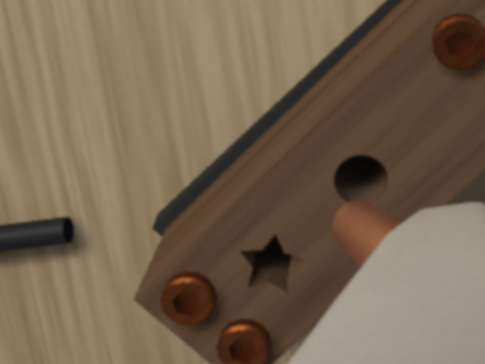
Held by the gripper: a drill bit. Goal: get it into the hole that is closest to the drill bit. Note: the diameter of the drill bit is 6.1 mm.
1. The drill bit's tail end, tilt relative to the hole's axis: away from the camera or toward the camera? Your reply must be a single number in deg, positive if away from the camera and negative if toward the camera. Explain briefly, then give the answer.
Leading end at [356, 225]
10 mm back along its center line: [379, 243]
If it were straight, that would be at [353, 264]
The difference has a component of 20.5 px toward the camera
At about 8.54 px/mm, that's 20.5 / 8.54 = 2.4 mm
Its tail end leans asin(2.4 / 10) = 14° that way, so its leading end points away from the camera
=> -14
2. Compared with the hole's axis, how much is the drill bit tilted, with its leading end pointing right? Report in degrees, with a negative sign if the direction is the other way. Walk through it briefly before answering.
Leading end at [356, 225]
10 mm back along its center line: [379, 243]
If it were straight, that would be at [353, 264]
The difference has a component of 24.1 px right
At about 9.34 px/mm, that's 24.1 / 9.34 = 2.6 mm
Its tail end leans asin(2.6 / 10) = 15° that way, so its leading end points left
=> -15
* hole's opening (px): [361, 180]
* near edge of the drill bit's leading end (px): [357, 204]
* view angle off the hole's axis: 23 degrees
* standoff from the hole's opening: 14.1 mm
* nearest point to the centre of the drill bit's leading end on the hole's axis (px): [357, 227]
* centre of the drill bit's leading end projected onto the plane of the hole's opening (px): [360, 178]
